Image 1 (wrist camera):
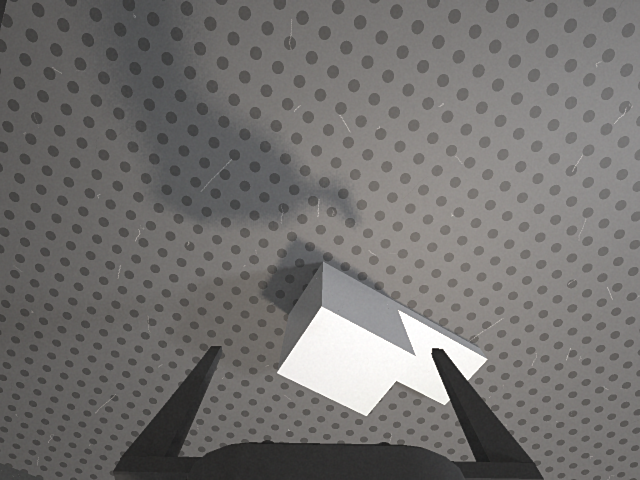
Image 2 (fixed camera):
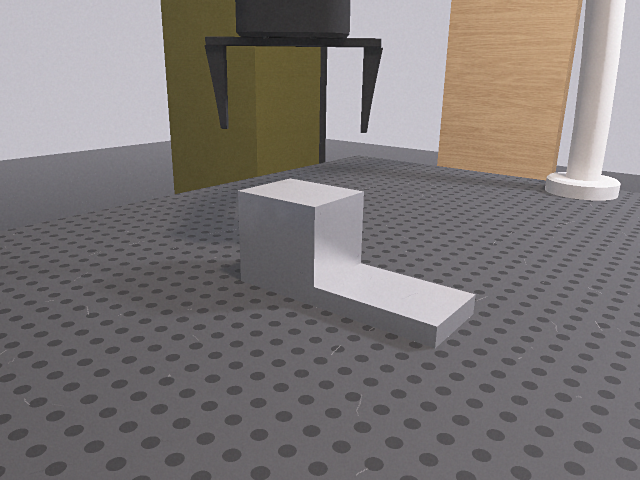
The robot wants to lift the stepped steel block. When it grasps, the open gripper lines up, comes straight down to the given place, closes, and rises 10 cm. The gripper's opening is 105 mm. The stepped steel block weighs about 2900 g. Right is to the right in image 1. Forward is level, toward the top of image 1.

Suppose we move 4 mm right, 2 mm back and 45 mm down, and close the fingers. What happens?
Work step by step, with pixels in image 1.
Open fingertips: [249, 306] and [416, 307]
Their height above the table: 64 mm
Way in: clear.
The fingers overlap it by 6 mm from their tips.
They meet a corner or a slope.
That's too steep for friction to hold.
Answer: It slips out of the fingers as they lift.

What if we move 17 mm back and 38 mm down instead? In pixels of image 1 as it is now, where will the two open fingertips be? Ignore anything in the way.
[242, 332] and [409, 334]

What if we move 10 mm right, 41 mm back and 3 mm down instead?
[248, 407] and [438, 410]

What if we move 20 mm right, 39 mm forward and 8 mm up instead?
[253, 287] and [493, 289]

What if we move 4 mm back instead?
[222, 355] and [430, 357]
